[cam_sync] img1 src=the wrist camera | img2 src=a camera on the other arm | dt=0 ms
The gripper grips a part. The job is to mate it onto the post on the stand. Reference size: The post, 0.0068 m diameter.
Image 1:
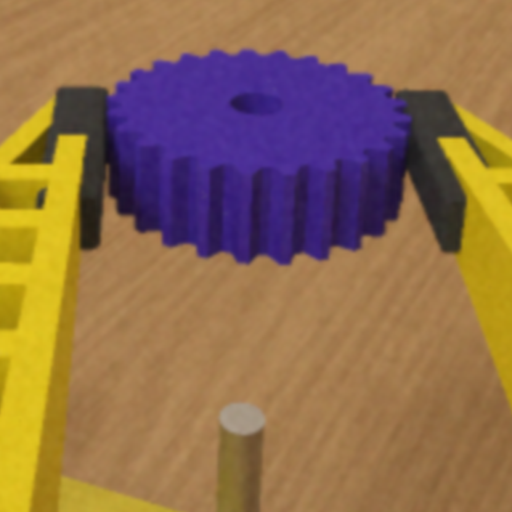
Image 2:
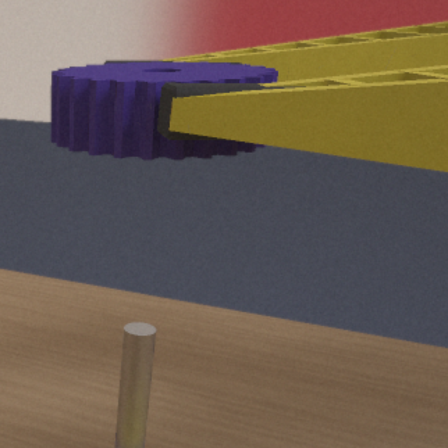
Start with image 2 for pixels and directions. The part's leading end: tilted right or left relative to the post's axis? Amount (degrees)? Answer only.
Right, 1°
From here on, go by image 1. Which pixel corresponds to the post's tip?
(242, 418)
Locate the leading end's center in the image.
(253, 184)
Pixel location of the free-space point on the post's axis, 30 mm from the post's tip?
(250, 246)
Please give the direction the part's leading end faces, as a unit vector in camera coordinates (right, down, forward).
[-0.01, 0.95, 0.33]
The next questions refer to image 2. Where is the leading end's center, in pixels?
(156, 138)
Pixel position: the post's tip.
(140, 328)
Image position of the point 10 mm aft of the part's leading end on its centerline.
(160, 82)
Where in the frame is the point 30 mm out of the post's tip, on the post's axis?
(152, 190)
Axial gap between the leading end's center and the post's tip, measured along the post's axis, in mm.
40 mm
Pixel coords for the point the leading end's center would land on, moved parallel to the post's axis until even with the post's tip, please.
(140, 328)
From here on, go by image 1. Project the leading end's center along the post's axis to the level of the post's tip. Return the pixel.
(242, 418)
